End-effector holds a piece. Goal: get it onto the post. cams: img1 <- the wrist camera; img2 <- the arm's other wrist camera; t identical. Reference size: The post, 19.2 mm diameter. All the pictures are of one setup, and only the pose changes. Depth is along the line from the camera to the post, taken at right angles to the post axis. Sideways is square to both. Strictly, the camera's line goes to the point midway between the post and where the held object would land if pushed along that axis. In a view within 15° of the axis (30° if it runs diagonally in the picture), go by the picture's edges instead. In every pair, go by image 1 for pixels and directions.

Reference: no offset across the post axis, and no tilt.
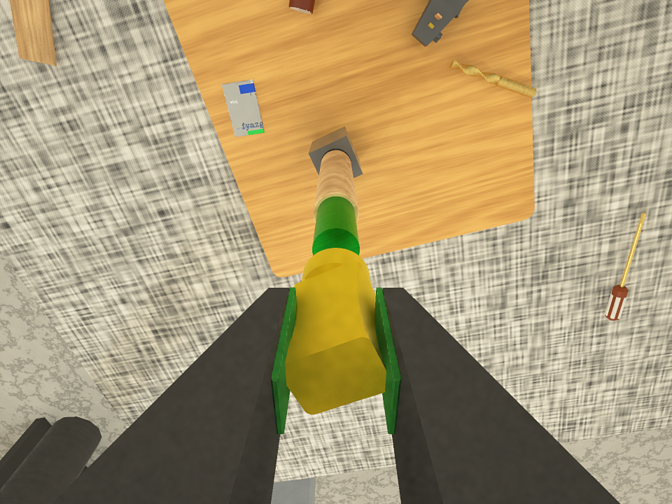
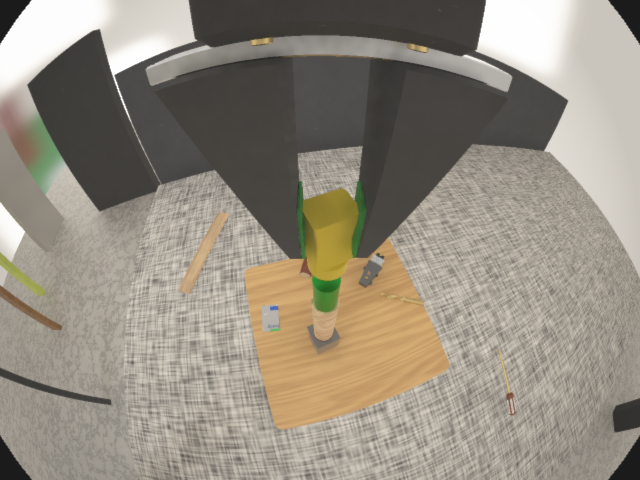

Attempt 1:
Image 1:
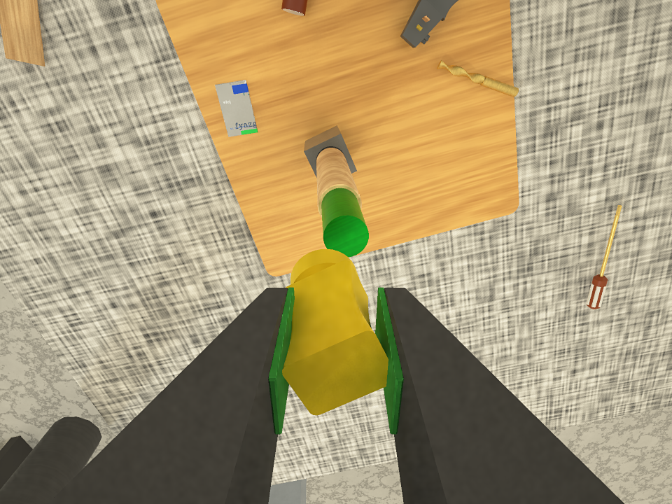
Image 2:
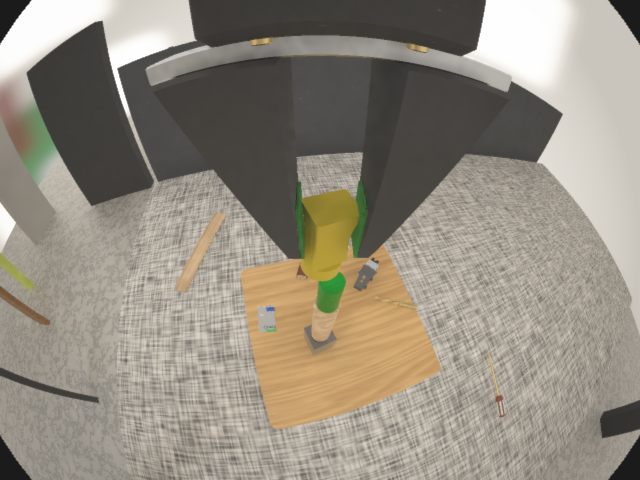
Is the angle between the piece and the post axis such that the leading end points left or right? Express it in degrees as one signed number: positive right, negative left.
-3.6
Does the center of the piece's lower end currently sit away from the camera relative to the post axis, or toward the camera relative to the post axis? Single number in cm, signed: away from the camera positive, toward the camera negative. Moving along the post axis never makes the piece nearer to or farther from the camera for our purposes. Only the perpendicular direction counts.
0.2
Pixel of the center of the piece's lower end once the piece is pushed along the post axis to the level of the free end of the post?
(322, 244)

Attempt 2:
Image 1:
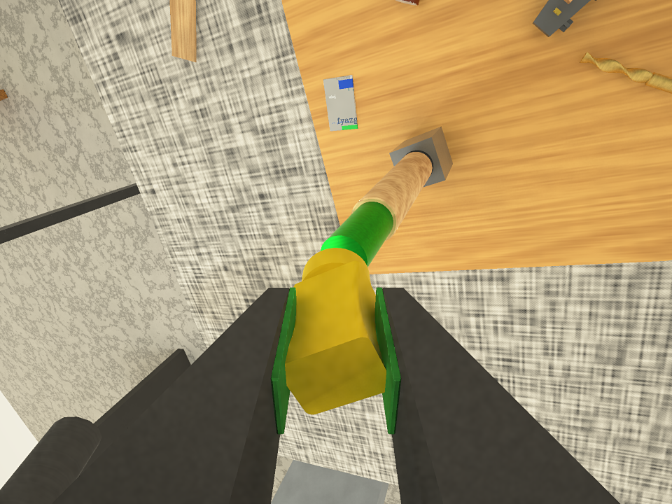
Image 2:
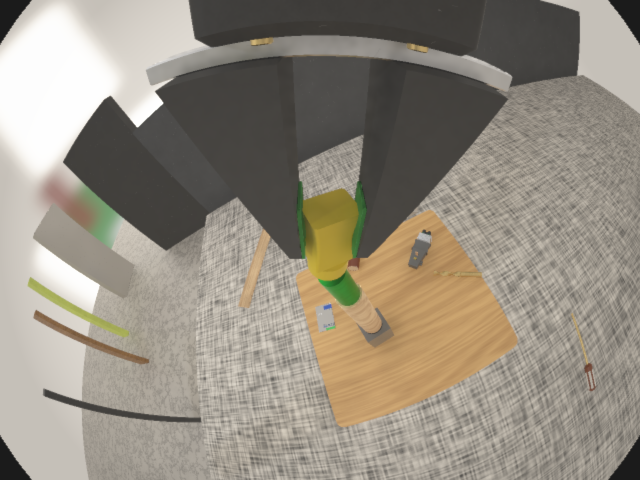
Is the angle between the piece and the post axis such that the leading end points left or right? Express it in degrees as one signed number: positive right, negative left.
-17.9
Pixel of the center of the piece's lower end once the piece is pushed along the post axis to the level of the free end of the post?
(349, 260)

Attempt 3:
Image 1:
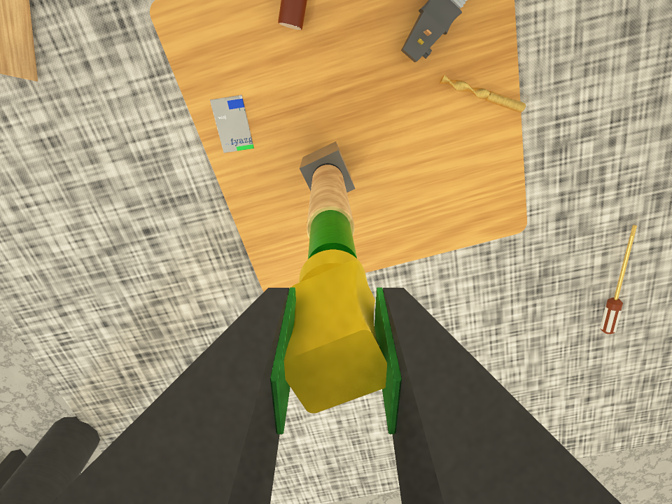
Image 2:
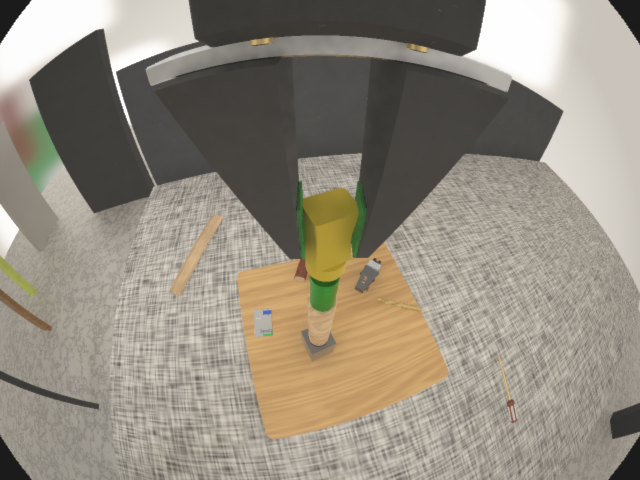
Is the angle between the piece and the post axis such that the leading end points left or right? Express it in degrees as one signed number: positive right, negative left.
0.0
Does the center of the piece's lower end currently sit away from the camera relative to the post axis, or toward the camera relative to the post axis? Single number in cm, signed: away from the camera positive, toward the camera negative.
0.0
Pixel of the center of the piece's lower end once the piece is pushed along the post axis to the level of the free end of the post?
(331, 266)

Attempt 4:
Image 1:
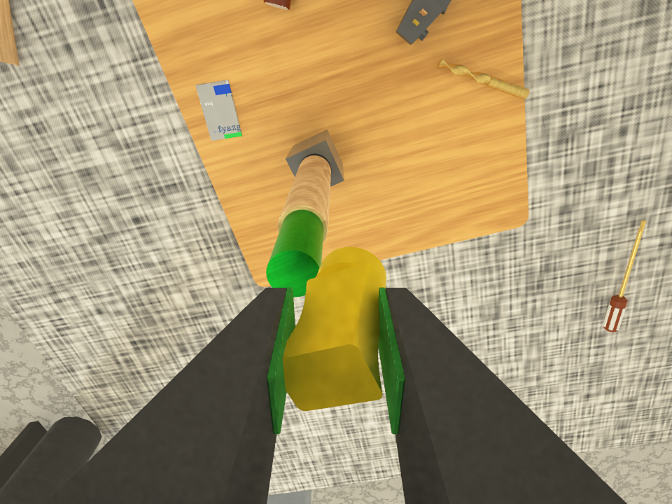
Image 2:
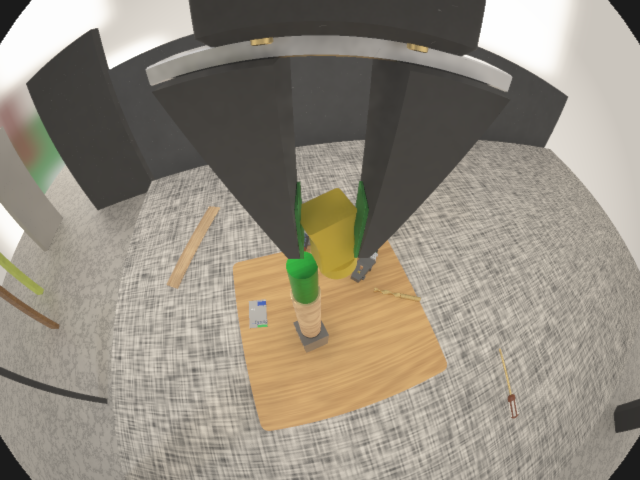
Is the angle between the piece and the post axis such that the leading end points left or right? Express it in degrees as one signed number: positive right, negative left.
10.1
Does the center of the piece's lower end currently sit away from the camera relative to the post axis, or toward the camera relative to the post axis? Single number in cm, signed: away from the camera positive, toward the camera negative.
-0.2
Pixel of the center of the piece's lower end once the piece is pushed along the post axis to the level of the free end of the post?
(352, 272)
